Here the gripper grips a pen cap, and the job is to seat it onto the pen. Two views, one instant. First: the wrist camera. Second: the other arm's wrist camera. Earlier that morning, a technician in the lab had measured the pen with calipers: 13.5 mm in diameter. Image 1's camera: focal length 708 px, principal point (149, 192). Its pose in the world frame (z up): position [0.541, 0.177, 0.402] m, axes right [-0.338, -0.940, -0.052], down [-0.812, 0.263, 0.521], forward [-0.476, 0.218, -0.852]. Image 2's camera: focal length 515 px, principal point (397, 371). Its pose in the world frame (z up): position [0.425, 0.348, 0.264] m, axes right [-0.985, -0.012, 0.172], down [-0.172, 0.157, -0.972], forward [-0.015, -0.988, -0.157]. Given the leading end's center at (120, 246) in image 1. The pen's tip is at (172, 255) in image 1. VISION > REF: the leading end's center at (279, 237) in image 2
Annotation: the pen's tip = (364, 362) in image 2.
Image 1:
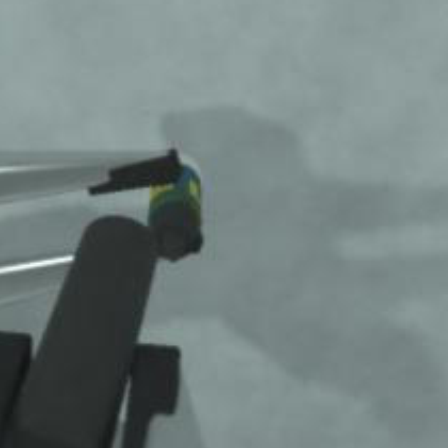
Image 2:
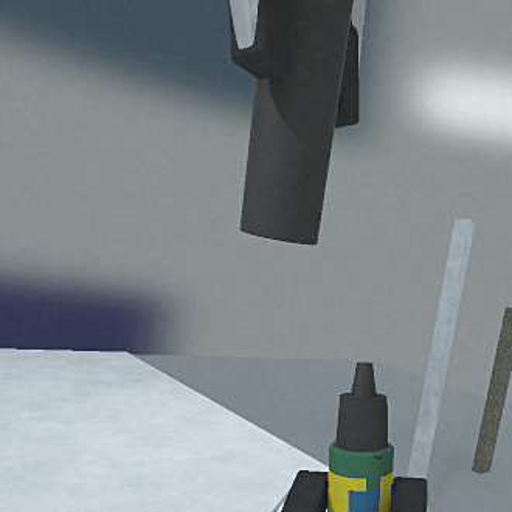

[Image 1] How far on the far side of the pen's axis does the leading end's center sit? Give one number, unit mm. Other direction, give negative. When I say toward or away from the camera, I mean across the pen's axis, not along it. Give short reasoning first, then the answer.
Image 1: leading end at (120, 246), pen at (172, 255)
Image 2: leading end at (279, 237), pen at (364, 362)
Let g be the gap along the axis, d the offset away from image 1's camera, and s the offset to the right in image 1
s ≈ -13.3 mm
In image 1 it looks -1.6 mm out along the axis: 0.48 g + 0.88 d + 0.06 s = -1.6
In image 2 it looks 29.2 mm out along the axis: 1.0 g - 0.05 d + 0.09 s = 29.2
Solving: g = 29.5 mm, d = -17.0 mm
=> -17.0
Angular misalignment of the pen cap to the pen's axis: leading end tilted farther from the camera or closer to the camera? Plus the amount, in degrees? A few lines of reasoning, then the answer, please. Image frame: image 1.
If it were straight, the pen cap would be seen about 28° from end-on
It's seen about 41° from end-on
Its tail end leans 41 - 28 = 13° farther from the camera, so its leading end points closer to the camera
=> 13° closer
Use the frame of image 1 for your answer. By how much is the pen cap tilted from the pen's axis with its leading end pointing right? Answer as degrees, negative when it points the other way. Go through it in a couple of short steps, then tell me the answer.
Leading end at (120, 246)
50 mm back along its center line: (61, 431)
If it were straight, that would be at (92, 389)
The difference has a component of 28.1 px left
At about 5.97 px/mm, that's 28.1 / 5.97 = 4.7 mm
Its tail end leans asin(4.7 / 50) = 5° that way, so its leading end points right
=> 5
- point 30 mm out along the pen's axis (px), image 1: (169, 316)
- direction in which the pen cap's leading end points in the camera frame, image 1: [0.17, -0.57, 0.80]
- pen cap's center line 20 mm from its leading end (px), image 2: (290, 148)
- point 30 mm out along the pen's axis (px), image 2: (369, 242)
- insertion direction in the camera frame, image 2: [-0.04, 0.99, 0.11]
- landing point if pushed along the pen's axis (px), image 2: (277, 360)
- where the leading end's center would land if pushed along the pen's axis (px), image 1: (130, 193)
